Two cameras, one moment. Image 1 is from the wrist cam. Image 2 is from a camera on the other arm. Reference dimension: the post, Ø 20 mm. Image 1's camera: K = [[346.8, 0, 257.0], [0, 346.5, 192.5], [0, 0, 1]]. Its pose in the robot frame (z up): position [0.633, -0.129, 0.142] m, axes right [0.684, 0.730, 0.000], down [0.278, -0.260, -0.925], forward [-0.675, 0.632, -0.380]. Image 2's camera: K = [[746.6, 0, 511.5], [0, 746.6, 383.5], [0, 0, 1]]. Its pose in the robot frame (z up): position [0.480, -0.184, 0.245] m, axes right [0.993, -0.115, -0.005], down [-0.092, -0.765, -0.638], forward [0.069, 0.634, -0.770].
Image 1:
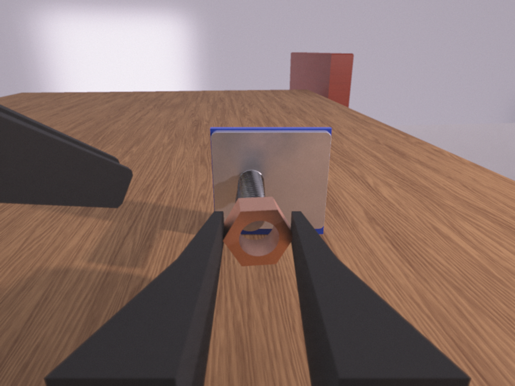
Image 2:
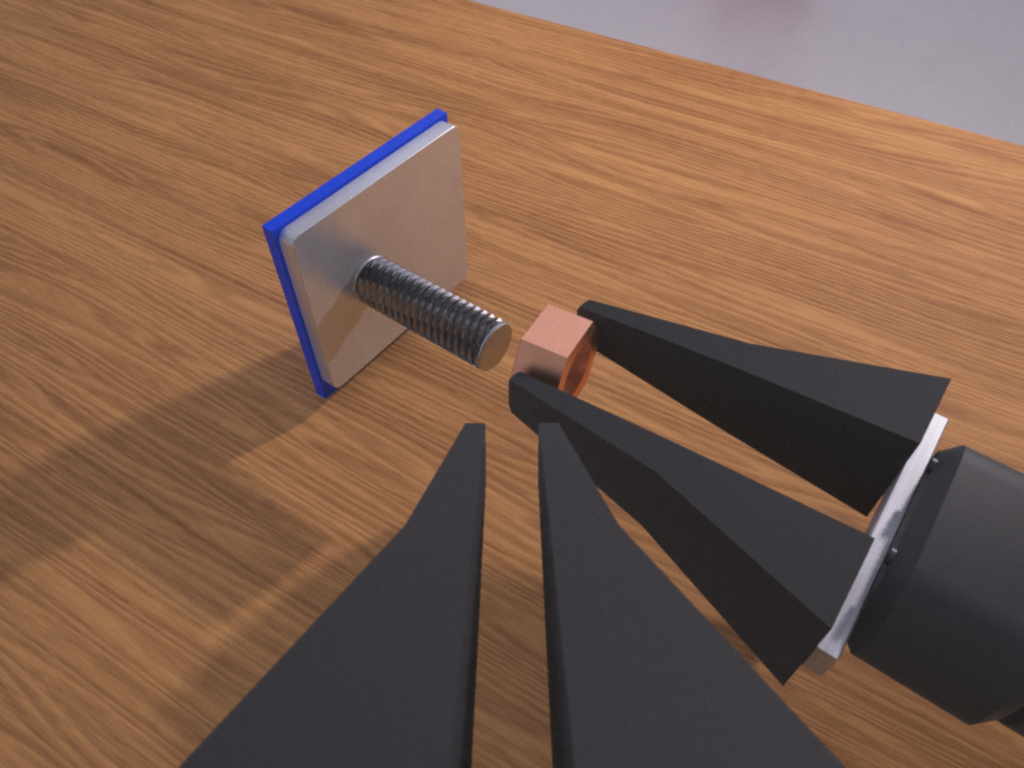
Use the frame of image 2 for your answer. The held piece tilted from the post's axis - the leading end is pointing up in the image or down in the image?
Down
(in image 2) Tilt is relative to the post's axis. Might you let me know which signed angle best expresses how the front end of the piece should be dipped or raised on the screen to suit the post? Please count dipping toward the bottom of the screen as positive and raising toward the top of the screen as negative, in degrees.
-5°
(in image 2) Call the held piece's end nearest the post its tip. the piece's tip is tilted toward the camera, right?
yes
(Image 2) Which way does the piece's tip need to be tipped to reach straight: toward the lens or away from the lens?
Away from the lens, by 4°.
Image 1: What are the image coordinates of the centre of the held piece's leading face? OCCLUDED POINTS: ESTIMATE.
[255, 223]
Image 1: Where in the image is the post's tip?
[249, 217]
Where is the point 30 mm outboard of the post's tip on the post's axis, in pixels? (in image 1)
[248, 243]
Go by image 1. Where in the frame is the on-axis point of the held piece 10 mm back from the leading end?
[257, 232]
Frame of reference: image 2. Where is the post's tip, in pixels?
[496, 347]
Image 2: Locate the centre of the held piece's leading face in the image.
[533, 353]
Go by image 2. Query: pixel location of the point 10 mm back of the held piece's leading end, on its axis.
[559, 363]
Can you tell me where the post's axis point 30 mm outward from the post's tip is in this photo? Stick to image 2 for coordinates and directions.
[567, 386]
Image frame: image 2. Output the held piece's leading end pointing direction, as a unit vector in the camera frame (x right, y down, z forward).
[-0.87, -0.38, 0.32]
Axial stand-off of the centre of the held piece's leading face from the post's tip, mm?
13.4 mm
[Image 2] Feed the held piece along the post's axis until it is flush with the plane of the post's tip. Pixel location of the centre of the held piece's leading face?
[502, 336]
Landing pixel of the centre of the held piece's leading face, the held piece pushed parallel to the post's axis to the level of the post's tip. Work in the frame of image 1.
[255, 213]
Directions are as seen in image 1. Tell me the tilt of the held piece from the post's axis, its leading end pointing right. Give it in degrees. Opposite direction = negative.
-7
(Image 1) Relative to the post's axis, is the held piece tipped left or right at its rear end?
Right
